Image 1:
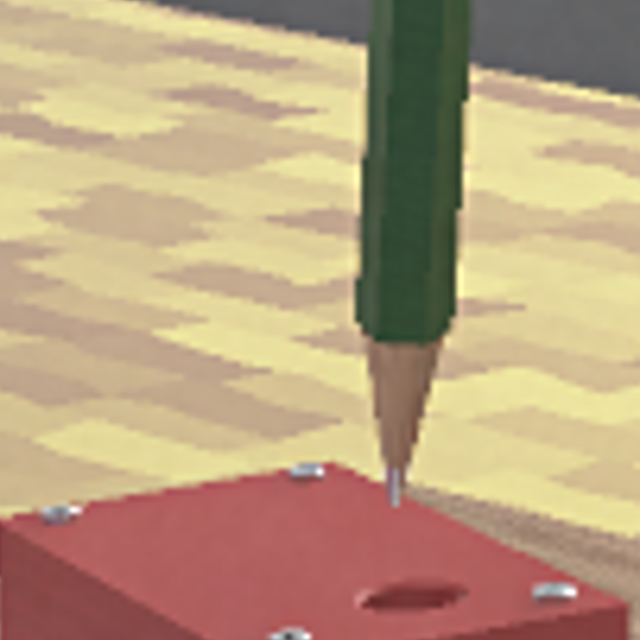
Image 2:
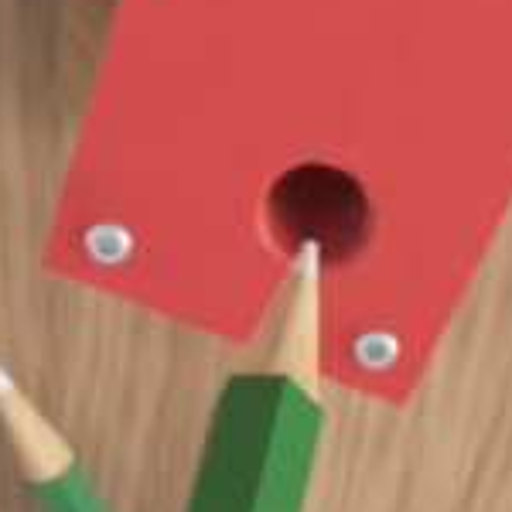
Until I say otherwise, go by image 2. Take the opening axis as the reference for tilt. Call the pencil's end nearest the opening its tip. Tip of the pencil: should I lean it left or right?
Left.
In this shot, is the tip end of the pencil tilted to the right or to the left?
It's tilted to the right.
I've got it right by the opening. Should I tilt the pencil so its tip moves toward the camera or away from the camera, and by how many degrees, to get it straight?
Tip away from the camera, 15°
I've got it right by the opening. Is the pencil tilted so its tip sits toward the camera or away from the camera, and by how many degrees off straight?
Tip toward the camera, 15°
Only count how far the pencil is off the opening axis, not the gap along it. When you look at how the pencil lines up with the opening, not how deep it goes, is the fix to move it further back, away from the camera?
Yes
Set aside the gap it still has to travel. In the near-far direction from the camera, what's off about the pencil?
It's too near the camera.
